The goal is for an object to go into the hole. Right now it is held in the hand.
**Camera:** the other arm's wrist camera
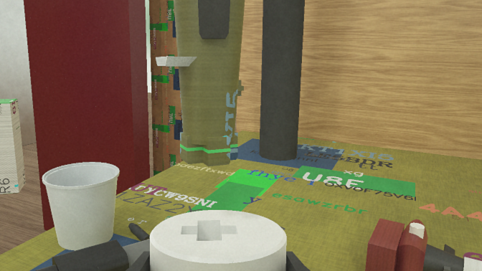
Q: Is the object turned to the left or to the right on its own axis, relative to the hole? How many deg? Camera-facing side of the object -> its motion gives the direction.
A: Right, 21.2°
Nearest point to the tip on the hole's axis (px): (209, 163)
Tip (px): (208, 159)
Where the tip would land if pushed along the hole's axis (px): (208, 222)
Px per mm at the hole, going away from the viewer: 1.0

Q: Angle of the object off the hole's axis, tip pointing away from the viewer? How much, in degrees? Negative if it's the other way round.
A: 3.3

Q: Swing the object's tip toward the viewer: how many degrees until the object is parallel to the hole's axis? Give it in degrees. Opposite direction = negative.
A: 3.3
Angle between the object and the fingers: 3.3°

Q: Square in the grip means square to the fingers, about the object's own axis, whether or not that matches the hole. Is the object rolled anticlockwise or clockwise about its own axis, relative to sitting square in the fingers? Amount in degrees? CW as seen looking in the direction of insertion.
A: Anticlockwise, 21.2°

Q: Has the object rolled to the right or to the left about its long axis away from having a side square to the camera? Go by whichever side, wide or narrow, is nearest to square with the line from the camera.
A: Right

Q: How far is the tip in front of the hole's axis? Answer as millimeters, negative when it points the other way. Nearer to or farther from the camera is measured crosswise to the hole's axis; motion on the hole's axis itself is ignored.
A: -8.4

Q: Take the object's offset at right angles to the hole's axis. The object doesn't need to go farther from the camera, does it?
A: No, it doesn't.
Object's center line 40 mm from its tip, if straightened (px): (208, 58)
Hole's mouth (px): (209, 229)

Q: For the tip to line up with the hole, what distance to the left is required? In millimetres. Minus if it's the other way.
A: -0.1
